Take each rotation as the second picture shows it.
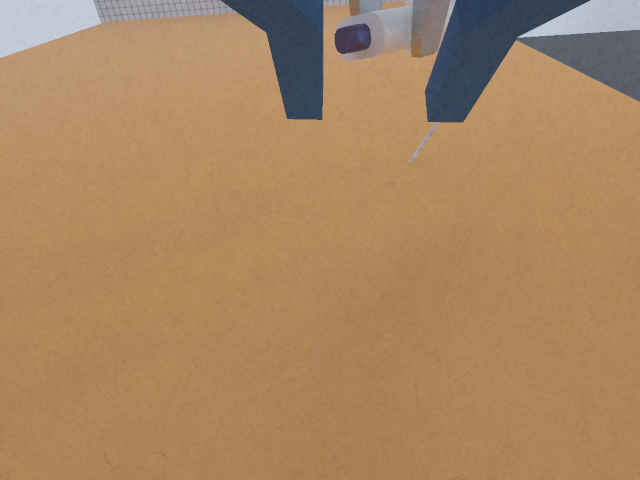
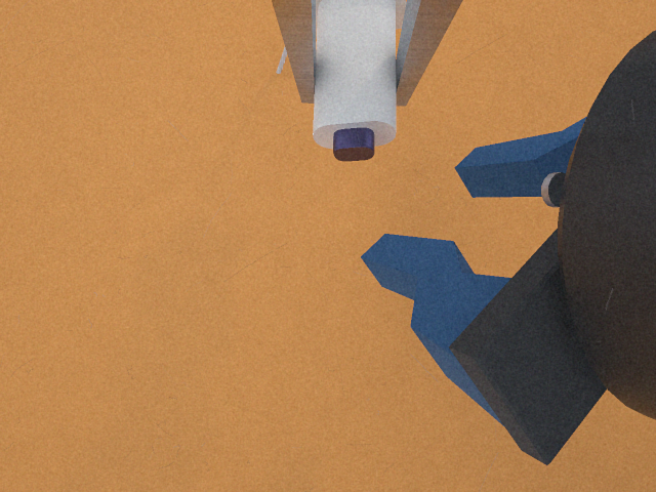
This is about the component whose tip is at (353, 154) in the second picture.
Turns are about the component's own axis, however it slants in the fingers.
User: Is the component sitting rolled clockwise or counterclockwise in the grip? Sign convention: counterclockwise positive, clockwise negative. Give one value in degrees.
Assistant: +12
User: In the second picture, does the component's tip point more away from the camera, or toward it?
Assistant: Toward
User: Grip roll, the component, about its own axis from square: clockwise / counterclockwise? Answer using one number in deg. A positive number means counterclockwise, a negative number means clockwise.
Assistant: +12
